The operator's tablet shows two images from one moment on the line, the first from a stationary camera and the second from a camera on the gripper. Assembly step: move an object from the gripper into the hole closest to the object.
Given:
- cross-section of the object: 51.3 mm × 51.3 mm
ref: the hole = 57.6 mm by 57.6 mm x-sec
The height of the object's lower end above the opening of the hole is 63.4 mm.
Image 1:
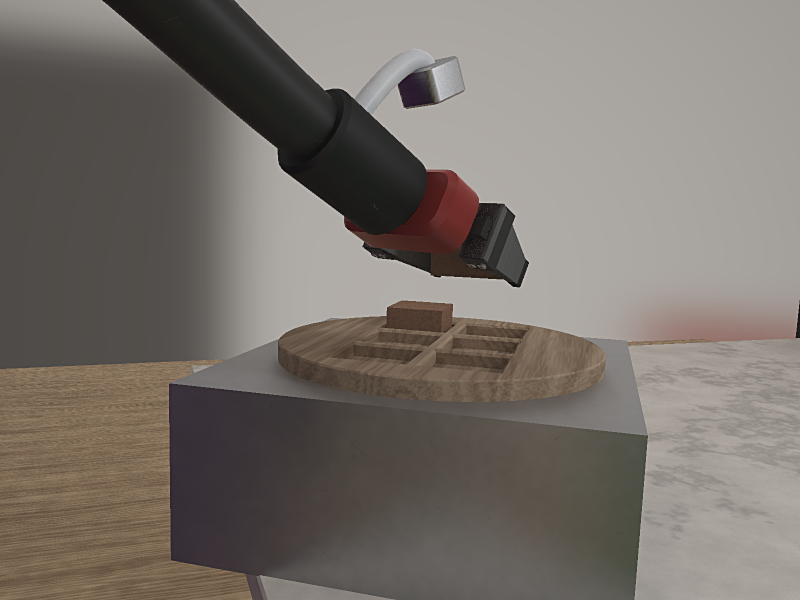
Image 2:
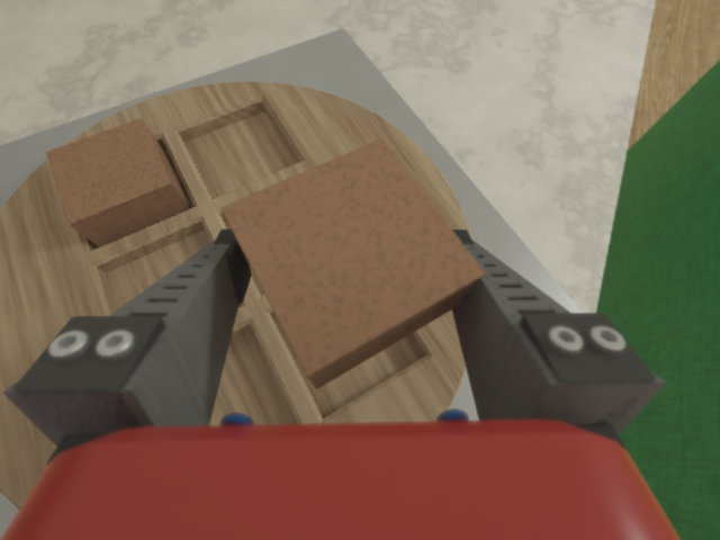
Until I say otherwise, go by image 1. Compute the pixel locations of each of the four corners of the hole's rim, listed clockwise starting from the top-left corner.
(418,365), (436,349), (510,356), (500,372)
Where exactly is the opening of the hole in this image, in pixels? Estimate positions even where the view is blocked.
(466,360)
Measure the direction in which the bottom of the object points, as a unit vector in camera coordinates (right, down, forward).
[-0.03, 0.99, 0.14]
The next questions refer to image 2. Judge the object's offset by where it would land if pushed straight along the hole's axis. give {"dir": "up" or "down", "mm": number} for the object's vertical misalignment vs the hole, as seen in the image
{"dir": "up", "mm": 2.5}
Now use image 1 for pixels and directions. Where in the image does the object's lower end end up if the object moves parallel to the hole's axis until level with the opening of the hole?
(468,360)
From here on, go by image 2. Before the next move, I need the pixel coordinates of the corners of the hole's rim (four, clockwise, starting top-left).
(268,312), (367,261), (427,354), (322,419)
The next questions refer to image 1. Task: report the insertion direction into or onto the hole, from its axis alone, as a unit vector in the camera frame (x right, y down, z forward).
[-0.03, 0.99, 0.14]
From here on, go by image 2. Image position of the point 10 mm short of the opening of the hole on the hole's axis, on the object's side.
(346,327)
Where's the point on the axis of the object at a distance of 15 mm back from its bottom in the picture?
(349,262)
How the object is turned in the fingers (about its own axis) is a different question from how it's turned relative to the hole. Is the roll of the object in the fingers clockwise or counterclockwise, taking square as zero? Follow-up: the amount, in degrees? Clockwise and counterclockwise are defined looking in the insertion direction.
29° counterclockwise
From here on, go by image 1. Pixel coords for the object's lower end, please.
(472,274)
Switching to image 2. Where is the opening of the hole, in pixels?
(346,333)
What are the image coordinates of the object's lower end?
(349,280)
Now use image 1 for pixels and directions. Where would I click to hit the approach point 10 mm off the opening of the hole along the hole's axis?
(466,347)
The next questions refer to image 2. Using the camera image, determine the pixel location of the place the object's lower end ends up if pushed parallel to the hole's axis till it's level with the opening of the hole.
(348,328)
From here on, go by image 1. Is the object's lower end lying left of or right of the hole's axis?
right
